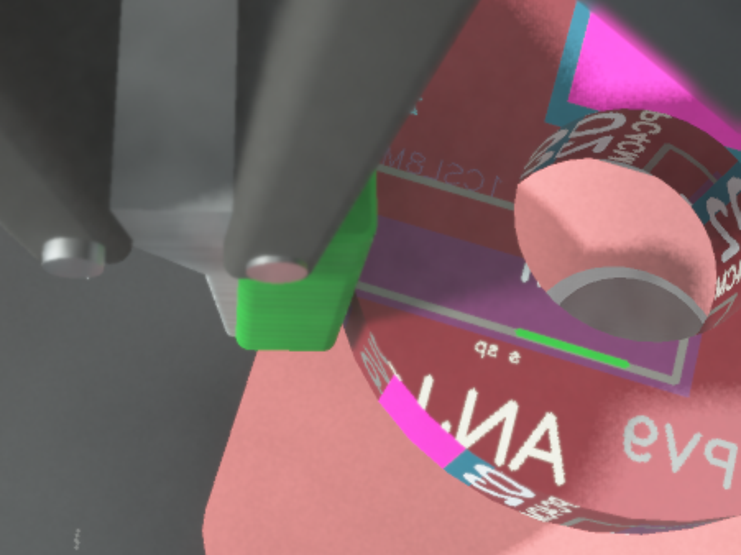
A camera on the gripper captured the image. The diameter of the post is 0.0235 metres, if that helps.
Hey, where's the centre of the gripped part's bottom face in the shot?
x=601, y=262

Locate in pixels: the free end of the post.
x=629, y=360

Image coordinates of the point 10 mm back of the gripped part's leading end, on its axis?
x=635, y=226

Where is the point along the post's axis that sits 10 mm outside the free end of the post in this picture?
x=664, y=337

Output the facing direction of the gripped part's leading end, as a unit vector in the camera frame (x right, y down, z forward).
[0.01, 0.29, 0.96]

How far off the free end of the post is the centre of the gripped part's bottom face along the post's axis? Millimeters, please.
9.6 mm

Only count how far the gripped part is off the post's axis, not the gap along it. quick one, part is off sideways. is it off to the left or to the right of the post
to the left

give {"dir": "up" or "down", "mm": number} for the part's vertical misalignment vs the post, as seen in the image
{"dir": "up", "mm": 8.3}

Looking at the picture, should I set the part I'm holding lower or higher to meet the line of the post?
lower

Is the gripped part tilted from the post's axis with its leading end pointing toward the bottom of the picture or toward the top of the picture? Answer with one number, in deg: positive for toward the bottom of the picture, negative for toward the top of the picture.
1

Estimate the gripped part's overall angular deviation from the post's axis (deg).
1
